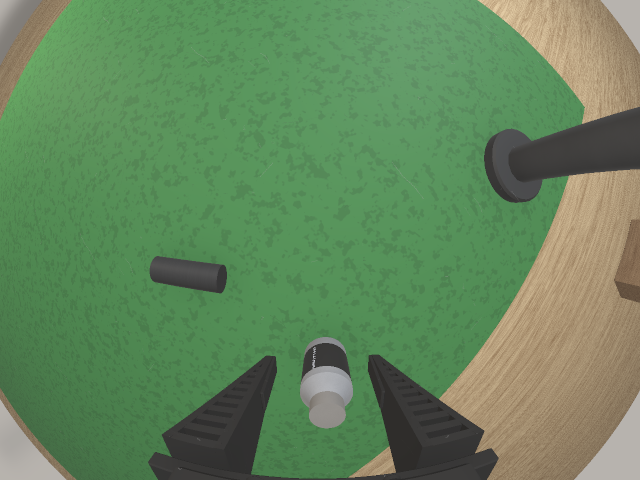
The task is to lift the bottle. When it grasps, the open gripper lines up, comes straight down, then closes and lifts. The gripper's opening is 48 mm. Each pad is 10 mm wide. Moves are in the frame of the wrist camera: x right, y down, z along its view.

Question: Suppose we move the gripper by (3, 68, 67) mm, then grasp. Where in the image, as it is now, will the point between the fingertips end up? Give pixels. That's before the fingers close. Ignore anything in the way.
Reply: (325, 397)

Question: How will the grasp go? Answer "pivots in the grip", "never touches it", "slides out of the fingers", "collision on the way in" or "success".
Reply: success
